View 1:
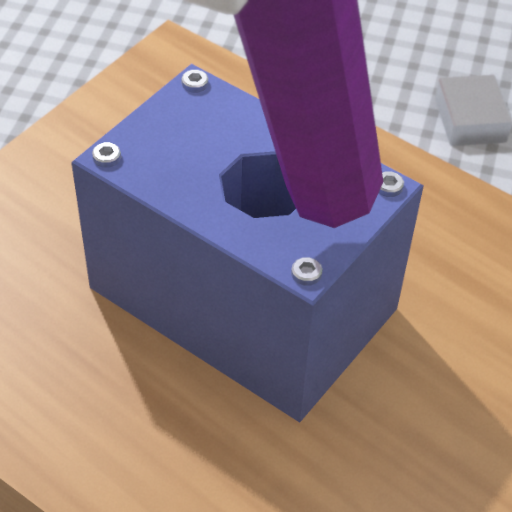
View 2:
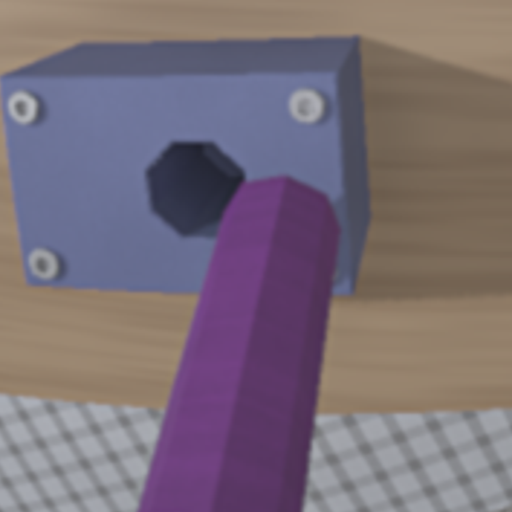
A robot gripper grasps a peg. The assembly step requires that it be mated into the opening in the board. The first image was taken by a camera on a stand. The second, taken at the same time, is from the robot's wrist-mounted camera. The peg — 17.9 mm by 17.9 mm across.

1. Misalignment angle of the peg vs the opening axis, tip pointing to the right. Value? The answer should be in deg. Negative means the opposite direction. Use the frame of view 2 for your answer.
0
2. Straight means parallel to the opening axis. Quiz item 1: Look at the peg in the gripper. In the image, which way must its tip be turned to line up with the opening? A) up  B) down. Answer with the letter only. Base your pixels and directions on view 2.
B
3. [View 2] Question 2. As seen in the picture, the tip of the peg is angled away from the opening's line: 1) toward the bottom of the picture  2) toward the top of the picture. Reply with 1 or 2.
2
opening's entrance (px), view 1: (265, 183)
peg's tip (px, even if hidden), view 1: (334, 186)
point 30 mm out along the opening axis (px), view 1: (270, 74)
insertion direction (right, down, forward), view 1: [-0.02, 0.60, 0.80]
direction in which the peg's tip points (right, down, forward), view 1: [0.18, 0.37, 0.91]
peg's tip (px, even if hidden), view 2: (283, 218)
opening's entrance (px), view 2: (197, 191)
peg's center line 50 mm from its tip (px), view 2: (232, 455)
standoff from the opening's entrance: 11.6 mm
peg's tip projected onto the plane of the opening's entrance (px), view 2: (293, 197)
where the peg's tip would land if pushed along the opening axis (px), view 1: (330, 224)
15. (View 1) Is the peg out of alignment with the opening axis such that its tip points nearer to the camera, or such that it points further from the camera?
further
